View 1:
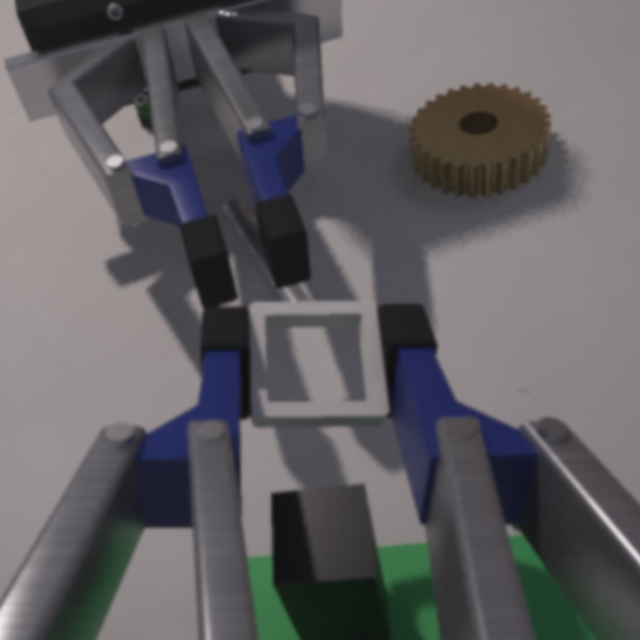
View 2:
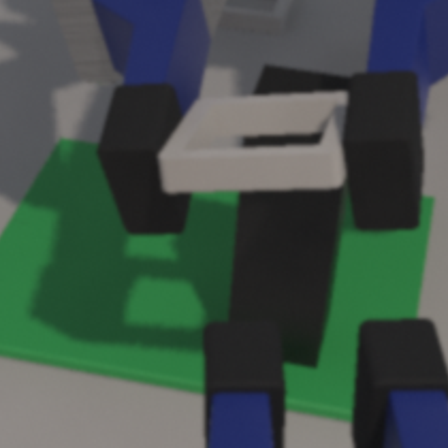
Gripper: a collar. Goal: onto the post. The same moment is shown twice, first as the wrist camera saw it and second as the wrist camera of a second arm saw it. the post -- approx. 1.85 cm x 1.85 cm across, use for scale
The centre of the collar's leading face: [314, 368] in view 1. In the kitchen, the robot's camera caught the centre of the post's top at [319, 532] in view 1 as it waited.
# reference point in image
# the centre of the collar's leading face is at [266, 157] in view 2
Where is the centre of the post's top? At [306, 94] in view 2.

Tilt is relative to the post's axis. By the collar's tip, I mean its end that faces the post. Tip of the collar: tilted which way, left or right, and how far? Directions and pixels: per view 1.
10.2° to the left

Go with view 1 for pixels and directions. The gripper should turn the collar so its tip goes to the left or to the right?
So the tip goes to the right.

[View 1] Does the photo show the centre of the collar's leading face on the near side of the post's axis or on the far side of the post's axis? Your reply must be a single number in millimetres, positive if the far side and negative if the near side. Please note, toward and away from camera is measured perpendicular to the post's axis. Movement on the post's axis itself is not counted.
32.6

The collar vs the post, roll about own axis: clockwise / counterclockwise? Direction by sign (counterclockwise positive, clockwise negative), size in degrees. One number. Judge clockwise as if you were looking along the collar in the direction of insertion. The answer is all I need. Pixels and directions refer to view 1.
0.0

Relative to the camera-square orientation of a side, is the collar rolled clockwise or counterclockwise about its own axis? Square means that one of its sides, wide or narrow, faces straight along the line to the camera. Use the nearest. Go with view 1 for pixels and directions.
counterclockwise

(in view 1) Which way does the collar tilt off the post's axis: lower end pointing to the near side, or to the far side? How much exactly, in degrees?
far side, 10.3 degrees
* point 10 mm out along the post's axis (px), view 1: [312, 508]
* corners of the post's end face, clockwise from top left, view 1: [270, 492], [364, 483], [374, 576], [272, 584]
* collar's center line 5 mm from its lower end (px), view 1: [316, 357]
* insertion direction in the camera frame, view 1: [0.22, 0.62, 0.75]
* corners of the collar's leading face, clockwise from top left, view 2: [201, 130], [363, 123], [341, 188], [161, 193]
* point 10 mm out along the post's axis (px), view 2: [312, 42]
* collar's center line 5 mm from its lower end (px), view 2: [263, 126]
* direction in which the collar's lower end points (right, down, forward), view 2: [0.13, 0.87, 0.48]
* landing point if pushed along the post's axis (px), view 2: [262, 191]
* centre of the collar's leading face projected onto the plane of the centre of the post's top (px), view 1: [318, 385]

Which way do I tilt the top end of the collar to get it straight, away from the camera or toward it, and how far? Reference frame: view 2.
Toward the camera, 9.6 degrees

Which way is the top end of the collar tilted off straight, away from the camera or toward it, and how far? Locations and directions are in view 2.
Away from the camera, 9.6 degrees

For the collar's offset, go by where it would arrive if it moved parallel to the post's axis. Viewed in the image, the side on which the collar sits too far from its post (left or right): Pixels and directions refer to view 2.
Left

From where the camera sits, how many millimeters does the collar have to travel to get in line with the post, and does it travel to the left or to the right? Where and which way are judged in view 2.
5.5 mm, to the right
